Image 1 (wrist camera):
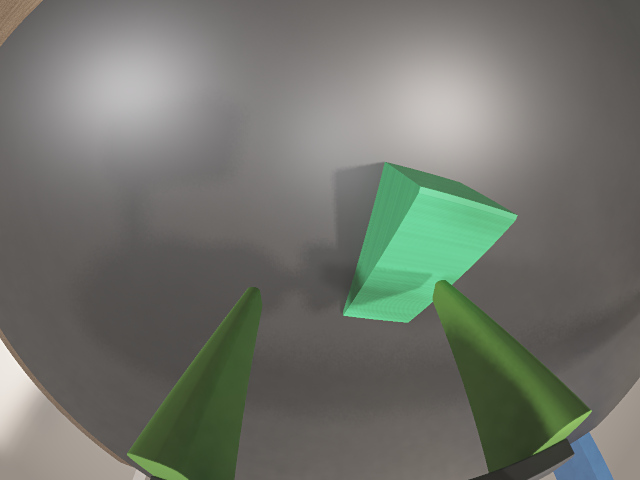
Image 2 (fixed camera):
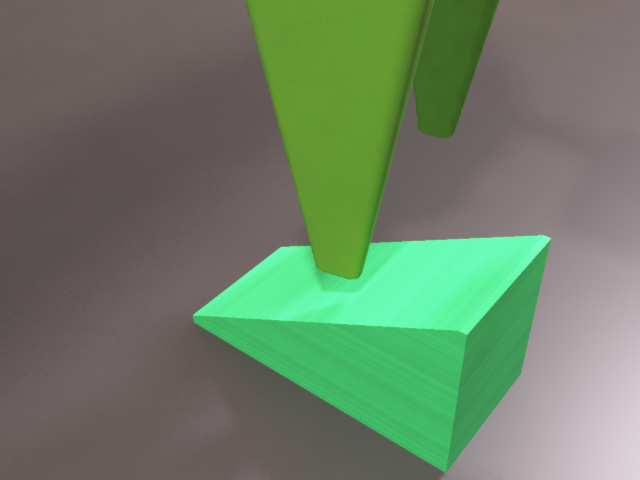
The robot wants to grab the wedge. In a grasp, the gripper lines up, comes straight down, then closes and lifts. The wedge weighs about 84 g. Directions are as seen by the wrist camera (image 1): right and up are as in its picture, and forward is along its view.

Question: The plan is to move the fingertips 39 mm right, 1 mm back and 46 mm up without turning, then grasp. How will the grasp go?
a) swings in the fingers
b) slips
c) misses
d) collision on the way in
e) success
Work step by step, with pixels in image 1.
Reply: Open fingertips: (356, 182) and (504, 186)
Their height above the table: 16 mm
Way in: clear.
The fingers overlap it by 32 mm from their tips.
Width at the pads: 42 mm
Once gripped, the pads press on it about 5° from head-on.
Weight: about 84 g
Center of mass: (417, 244), 29 mm horizontally from the middle of where it's gripped
The pads can hold that.
Answer: e

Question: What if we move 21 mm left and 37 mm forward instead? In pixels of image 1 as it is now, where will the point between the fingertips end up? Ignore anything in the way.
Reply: (303, 281)

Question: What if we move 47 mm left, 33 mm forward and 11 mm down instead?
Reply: (253, 302)

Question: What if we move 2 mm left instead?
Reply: (345, 295)

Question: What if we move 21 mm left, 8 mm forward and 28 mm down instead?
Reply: (301, 351)

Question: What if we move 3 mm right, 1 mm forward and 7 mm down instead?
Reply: (356, 311)

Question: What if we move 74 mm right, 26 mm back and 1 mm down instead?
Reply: (539, 299)
